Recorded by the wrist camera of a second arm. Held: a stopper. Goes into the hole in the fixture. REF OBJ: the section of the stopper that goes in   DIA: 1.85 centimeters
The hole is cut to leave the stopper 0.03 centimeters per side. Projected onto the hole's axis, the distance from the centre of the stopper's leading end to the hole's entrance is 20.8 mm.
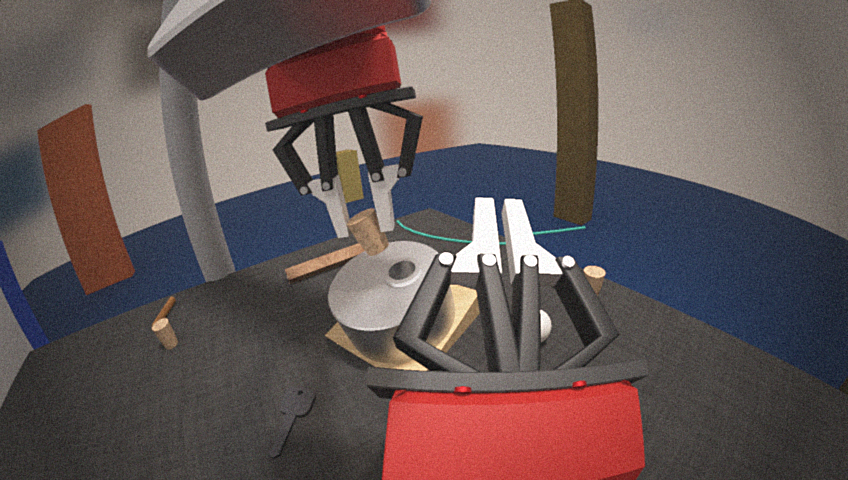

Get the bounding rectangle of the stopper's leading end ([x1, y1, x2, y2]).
[368, 242, 388, 255]

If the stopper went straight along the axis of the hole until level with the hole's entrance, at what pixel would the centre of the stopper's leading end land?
(387, 272)

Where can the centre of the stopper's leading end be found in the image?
(378, 248)

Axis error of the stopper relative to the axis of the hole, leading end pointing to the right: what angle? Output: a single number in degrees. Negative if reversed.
8

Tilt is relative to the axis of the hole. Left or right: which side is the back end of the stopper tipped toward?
Left

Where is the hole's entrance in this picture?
(401, 269)

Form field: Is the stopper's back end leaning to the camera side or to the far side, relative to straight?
The back end leans 13° to the far side.

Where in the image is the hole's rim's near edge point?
(405, 278)

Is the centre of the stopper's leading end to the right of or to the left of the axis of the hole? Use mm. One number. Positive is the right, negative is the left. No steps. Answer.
-9.5

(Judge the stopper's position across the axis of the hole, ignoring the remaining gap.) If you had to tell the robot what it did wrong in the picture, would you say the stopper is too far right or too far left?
I'd say it's too far left.

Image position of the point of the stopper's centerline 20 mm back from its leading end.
(363, 222)

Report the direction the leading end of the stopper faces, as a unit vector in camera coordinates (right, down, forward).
[0.40, 0.82, 0.40]

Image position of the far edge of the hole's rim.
(398, 261)

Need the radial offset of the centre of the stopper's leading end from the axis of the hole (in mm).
10.0 mm
